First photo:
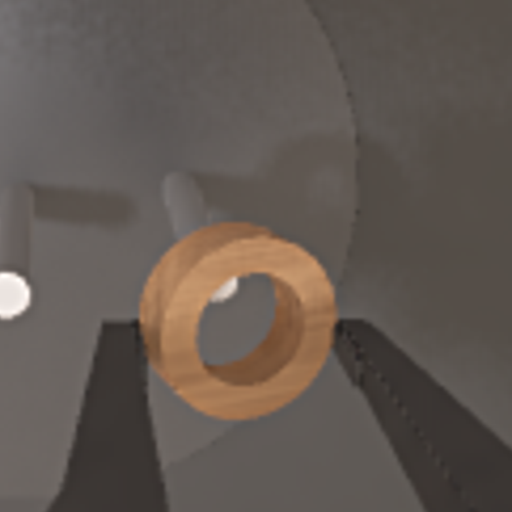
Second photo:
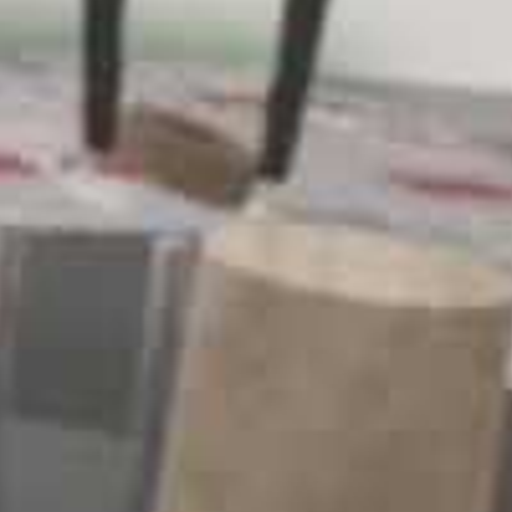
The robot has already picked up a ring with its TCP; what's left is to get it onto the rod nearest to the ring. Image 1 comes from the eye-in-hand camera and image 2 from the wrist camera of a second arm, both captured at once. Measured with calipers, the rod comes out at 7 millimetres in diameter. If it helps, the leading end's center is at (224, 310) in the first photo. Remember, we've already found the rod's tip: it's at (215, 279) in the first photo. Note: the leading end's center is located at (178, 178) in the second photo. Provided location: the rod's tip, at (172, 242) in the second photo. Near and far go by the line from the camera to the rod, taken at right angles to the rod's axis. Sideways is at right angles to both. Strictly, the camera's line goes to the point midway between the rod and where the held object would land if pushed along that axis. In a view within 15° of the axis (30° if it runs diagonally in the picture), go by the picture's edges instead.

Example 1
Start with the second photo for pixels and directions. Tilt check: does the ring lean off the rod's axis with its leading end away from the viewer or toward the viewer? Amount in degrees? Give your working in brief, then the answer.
If it were straight, the ring would be seen about 80° from end-on
It's seen about 77° from end-on
Its back end leans 80 - 77 = 3° toward the viewer, so its leading end points away from the viewer
=> Away, 3 deg
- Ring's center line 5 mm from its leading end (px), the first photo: (238, 321)
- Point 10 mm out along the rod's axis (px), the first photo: (222, 299)
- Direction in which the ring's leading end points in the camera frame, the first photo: [-0.29, -0.27, 0.92]
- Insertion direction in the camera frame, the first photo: [0.00, -0.28, 0.96]
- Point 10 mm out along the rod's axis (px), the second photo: (179, 190)
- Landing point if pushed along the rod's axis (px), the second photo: (171, 243)
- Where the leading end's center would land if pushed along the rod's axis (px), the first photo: (214, 285)
